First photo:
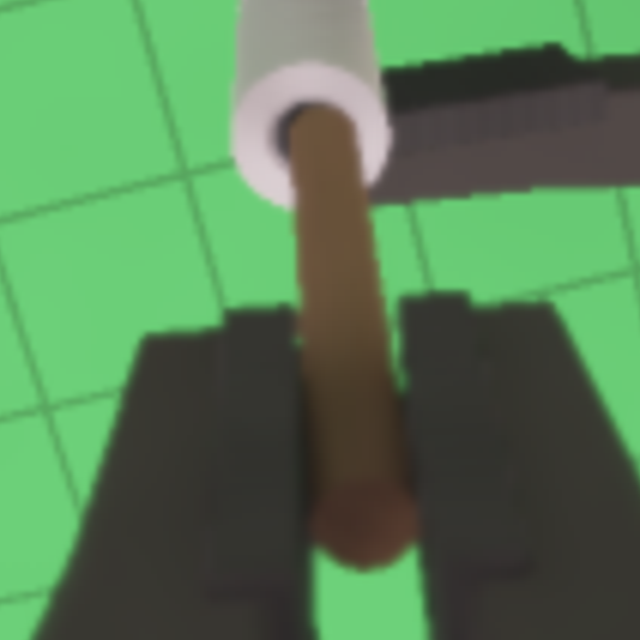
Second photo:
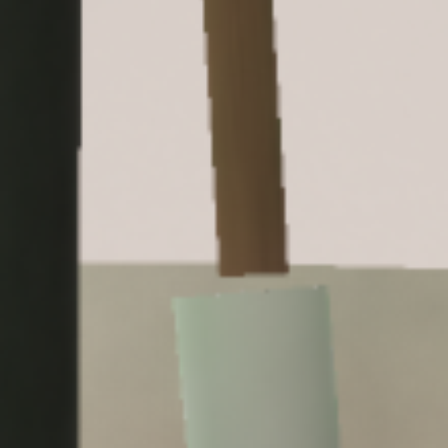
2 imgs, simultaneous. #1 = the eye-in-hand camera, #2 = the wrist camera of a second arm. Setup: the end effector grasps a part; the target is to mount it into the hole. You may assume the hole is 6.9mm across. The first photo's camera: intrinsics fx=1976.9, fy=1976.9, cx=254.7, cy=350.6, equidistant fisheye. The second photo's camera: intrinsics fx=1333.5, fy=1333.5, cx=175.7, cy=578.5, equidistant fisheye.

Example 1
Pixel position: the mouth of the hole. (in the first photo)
x=310, y=138
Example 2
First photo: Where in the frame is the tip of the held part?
x=323, y=138
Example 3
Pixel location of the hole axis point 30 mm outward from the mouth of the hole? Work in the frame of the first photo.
x=317, y=271
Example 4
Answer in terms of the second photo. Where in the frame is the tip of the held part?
x=253, y=275
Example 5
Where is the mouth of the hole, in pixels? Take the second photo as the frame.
x=250, y=291
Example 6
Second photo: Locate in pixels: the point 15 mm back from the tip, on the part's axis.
x=244, y=118
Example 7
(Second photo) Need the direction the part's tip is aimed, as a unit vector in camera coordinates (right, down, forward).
[0.06, 0.97, 0.22]
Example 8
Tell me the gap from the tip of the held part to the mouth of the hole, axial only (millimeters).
1.5
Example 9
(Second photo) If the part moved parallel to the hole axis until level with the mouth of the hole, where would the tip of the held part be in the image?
x=255, y=291
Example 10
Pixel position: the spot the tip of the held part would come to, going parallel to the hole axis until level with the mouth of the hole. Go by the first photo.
x=323, y=132
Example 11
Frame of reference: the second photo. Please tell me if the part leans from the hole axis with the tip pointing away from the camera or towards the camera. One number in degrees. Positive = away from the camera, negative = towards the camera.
+1
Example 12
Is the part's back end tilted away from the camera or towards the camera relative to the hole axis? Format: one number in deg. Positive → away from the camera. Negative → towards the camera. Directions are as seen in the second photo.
-1
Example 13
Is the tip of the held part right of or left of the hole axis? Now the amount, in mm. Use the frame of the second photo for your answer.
0.5 mm right
